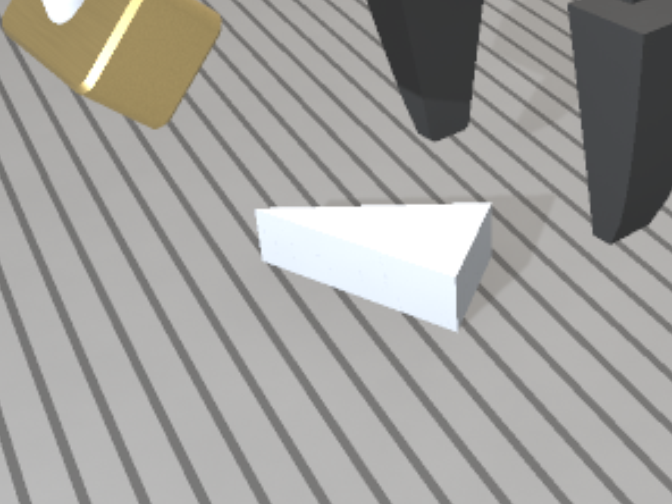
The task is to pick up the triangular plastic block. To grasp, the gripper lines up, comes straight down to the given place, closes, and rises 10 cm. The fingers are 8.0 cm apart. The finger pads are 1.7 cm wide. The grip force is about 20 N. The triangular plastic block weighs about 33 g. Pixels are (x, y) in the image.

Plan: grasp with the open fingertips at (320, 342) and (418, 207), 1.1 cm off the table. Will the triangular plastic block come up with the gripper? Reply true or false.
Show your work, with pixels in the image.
Way in: clear.
The fingers overlap it by 1.1 cm from their tips.
Width at the pads: 3.2 cm
Once gripped, the pads press on it about 15° from head-on.
Weight: about 33 g
Center of mass: (400, 255), 0.5 cm horizontally from the middle of where it's gripped
The pads can hold that.
Answer: true
